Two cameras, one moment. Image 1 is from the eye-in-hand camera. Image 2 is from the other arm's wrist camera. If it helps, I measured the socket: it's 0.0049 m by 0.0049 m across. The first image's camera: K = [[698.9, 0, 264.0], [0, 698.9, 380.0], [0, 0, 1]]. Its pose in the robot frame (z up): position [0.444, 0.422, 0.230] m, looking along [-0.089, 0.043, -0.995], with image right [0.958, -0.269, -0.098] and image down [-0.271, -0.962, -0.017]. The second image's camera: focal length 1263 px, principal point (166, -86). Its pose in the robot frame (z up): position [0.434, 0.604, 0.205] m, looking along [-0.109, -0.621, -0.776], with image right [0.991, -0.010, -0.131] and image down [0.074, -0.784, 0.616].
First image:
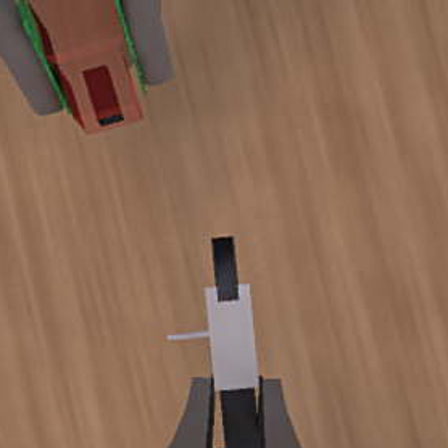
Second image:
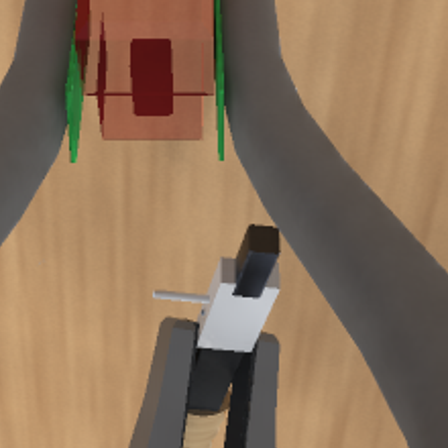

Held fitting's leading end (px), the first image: (222, 238)
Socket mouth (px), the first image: (110, 120)
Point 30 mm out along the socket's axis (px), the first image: (155, 266)
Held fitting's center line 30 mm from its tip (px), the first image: (237, 388)
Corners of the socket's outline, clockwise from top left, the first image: (96, 120), (120, 113), (124, 120), (101, 127)
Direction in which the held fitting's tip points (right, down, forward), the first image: [-0.09, -0.99, -0.07]
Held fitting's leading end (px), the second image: (264, 239)
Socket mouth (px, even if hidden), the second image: (153, 99)
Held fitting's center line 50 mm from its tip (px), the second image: (200, 392)
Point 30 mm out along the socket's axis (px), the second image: (161, 219)
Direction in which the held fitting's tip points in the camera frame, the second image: [0.16, -0.69, -0.70]
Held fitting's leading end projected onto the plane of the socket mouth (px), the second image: (270, 125)
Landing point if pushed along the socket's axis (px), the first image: (180, 94)
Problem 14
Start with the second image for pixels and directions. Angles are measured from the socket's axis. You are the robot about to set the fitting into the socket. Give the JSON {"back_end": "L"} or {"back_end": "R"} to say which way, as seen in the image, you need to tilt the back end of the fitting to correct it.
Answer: {"back_end": "R"}
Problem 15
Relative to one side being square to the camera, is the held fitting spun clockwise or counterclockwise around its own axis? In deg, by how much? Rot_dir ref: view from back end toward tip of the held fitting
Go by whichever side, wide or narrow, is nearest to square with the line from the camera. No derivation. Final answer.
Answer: Clockwise, 22 deg
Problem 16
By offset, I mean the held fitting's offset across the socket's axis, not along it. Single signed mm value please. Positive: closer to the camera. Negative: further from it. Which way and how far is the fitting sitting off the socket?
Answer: 3.8
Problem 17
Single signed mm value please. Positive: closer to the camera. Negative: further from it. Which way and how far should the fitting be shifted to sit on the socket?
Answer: -3.8
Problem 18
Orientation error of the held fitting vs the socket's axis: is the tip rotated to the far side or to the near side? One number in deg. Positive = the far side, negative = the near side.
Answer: 2
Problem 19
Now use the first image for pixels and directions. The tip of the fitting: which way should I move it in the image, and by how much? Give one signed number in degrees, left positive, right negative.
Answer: 11°
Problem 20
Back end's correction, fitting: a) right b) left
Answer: a
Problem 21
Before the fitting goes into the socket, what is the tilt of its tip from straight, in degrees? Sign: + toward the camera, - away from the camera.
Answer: -2°
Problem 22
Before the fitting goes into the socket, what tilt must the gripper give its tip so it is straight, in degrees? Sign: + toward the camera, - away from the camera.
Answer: +2°
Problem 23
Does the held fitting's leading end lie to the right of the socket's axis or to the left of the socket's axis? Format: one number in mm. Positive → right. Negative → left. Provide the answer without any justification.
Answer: 14.5
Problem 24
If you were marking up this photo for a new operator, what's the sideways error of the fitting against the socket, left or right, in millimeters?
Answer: Right, 14.5 mm
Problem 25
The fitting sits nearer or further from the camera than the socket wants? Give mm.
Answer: Nearer, 4.3 mm.
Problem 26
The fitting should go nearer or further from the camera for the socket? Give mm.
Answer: Further, 4.3 mm.
